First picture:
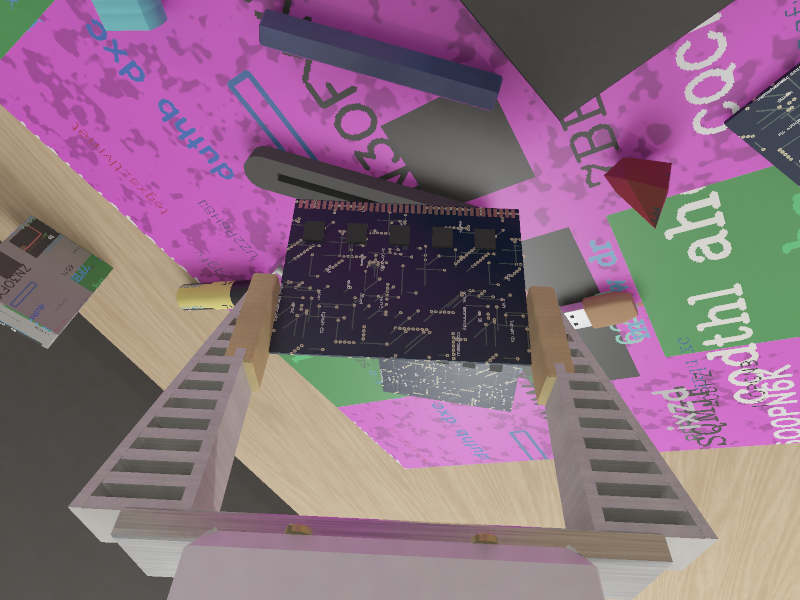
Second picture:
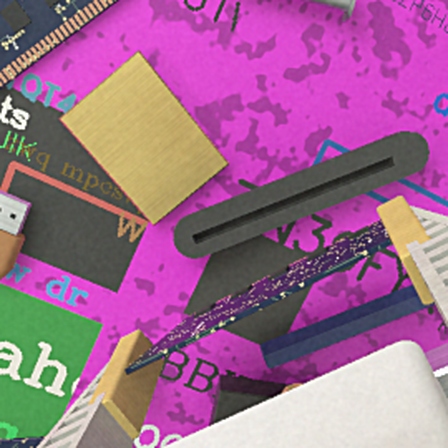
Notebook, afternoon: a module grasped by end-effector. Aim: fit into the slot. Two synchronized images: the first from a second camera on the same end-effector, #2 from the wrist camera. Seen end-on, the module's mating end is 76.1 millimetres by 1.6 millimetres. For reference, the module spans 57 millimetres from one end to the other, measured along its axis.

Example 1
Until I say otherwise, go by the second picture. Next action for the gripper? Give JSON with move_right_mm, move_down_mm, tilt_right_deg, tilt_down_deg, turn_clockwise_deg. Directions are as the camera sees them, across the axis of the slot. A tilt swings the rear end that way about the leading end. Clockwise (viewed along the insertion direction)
{"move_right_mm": 6.4, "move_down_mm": -22.0, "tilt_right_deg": 15, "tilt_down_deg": 6, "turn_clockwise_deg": 8}
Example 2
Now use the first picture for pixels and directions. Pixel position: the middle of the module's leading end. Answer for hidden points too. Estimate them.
x=407, y=205
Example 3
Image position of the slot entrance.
x=373, y=204
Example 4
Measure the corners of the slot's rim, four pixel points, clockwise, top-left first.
x=277, y=173, x=470, y=228, x=468, y=235, x=277, y=180
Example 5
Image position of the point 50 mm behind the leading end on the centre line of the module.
x=400, y=337
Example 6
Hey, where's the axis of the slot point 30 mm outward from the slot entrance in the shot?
x=352, y=256
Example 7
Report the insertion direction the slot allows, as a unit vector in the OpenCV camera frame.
[0.22, -0.73, 0.65]
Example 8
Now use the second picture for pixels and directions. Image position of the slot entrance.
x=293, y=200
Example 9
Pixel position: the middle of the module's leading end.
x=281, y=272
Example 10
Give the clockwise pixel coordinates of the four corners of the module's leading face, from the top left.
x=191, y=314, x=376, y=221, x=378, y=225, x=193, y=318
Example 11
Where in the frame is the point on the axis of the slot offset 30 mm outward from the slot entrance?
x=307, y=215
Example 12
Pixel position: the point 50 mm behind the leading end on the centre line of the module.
x=255, y=304
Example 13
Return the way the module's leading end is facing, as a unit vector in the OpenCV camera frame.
[0.16, -0.19, 0.97]
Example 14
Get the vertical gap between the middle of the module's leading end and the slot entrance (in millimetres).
17.0 mm
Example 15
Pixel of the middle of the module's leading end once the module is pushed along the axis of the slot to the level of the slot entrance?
x=275, y=259
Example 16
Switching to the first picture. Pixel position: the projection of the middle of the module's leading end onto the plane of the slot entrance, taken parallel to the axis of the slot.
x=416, y=176
